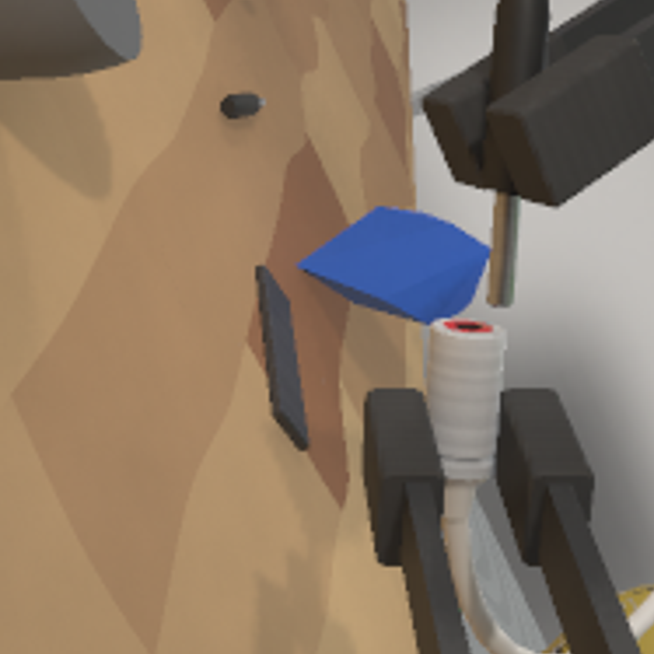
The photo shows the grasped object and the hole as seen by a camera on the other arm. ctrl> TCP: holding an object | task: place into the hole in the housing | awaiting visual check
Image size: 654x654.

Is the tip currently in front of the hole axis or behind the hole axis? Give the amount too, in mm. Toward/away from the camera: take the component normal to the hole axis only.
Hard to tell from this view: probably between 5.0 mm in front and 6.0 mm behind. A closer look or another angle would help.
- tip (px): (499, 306)
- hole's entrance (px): (467, 326)
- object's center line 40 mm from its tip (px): (520, 42)
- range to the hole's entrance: 20.4 cm
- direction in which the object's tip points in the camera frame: [-0.05, 0.99, 0.12]
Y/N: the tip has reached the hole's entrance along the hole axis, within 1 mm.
no
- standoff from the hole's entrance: 3.9 mm
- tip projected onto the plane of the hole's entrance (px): (497, 331)
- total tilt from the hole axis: 0°
